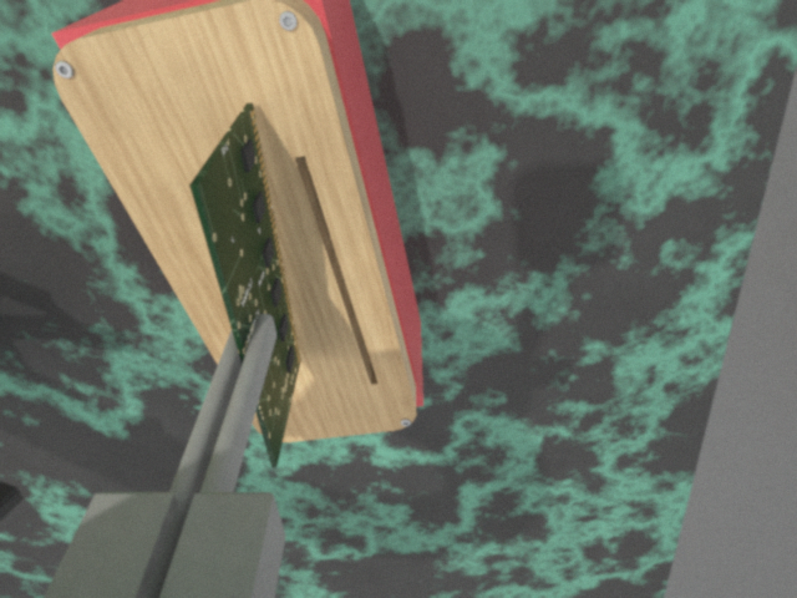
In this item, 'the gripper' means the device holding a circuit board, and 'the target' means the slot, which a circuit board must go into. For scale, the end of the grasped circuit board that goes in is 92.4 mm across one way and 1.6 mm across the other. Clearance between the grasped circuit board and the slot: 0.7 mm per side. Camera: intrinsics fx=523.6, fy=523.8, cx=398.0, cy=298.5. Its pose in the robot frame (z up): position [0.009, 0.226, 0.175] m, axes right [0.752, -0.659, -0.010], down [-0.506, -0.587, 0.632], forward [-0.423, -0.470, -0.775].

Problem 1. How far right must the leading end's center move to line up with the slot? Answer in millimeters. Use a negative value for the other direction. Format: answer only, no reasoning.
22.1

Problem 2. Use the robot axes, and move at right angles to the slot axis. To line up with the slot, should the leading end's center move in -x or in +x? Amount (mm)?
+x, 3.9 mm

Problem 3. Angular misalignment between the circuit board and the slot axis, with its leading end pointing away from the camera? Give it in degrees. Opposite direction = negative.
0

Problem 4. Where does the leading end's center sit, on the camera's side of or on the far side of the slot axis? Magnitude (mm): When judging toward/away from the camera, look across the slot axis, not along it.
Camera's side, 9.4 mm

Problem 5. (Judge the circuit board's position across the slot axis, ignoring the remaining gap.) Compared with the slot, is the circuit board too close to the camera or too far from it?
Too close

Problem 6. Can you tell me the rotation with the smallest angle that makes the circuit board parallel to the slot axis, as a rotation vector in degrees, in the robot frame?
[0, 1, 0]

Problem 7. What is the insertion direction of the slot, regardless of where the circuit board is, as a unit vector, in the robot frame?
[0.00, 0.00, -1.00]

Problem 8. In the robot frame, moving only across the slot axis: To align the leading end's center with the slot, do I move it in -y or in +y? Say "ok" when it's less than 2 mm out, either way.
-y

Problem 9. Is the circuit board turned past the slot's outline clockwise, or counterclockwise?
clockwise

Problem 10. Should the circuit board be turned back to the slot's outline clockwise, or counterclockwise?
counterclockwise

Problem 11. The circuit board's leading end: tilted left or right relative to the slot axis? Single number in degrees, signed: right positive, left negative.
0

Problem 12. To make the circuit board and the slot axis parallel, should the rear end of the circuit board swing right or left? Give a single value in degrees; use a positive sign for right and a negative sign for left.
0
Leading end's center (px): (278, 255)
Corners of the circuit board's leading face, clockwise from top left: (248, 112), (254, 111), (300, 355), (295, 355)
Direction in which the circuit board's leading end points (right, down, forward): [0.02, -0.64, 0.77]
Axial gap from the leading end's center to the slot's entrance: 2.4 mm
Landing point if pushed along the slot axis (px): (280, 250)
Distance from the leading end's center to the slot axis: 24.0 mm
